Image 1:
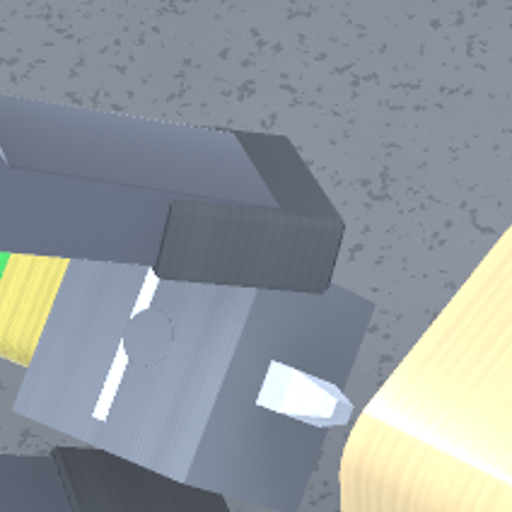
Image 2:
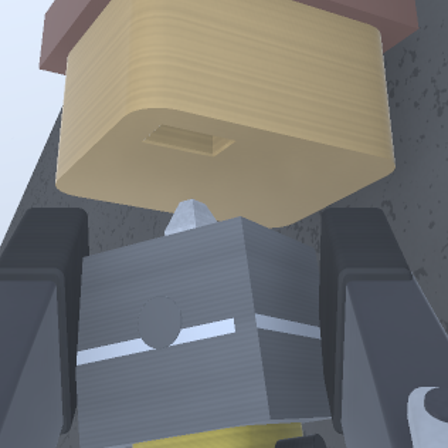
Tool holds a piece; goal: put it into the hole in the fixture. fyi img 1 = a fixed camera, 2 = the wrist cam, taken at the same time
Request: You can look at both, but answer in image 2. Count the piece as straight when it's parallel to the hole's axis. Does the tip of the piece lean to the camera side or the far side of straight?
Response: It leans to the camera side, by 3°.

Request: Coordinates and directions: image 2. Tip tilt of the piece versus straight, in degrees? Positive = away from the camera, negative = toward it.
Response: -3°

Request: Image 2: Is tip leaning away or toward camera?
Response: toward

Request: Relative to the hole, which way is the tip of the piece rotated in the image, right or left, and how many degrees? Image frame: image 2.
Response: Left, 8 degrees

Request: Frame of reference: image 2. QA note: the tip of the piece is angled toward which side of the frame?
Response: Left

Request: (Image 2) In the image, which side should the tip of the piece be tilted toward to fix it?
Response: Right

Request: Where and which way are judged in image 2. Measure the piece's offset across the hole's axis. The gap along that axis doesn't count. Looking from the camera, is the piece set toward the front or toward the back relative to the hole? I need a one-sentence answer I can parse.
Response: It is set toward the back.

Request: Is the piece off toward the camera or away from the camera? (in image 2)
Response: away from the camera

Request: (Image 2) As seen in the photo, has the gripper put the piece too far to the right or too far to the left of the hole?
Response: It has put it too far to the right.

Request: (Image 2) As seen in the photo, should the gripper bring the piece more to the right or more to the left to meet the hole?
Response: It should bring it more to the left.

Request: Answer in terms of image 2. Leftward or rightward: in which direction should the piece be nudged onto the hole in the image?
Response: Leftward
